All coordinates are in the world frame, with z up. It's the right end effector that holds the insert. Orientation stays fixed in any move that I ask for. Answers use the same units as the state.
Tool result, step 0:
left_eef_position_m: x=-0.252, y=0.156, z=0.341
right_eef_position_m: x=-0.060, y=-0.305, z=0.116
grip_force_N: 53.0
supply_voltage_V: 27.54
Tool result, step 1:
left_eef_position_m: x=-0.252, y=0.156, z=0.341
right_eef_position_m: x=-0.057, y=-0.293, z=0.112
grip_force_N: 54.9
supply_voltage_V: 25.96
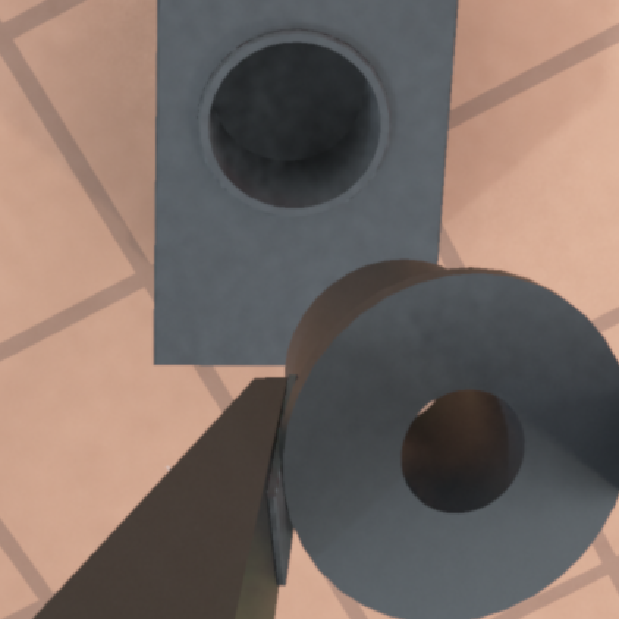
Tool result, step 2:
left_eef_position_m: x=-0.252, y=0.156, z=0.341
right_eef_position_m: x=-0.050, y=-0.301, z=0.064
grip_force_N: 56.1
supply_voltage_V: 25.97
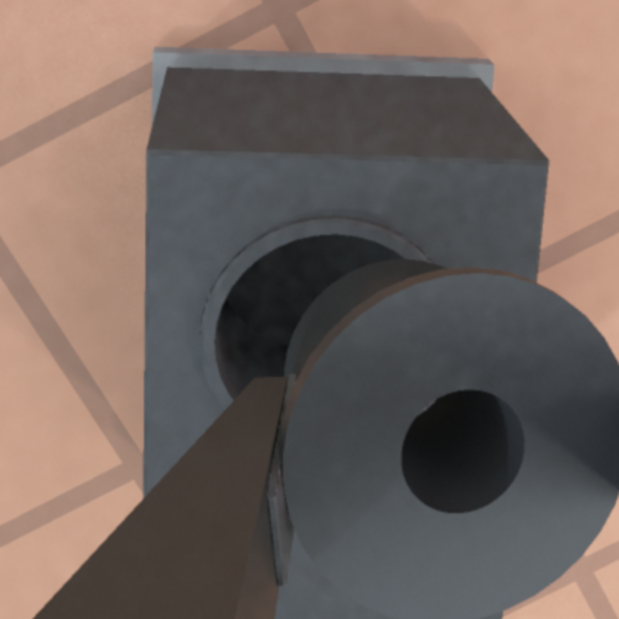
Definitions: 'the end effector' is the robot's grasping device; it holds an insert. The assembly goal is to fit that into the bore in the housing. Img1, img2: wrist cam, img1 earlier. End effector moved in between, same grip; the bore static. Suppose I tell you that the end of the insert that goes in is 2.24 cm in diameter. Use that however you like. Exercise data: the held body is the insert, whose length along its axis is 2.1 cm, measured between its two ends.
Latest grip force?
56.1 N
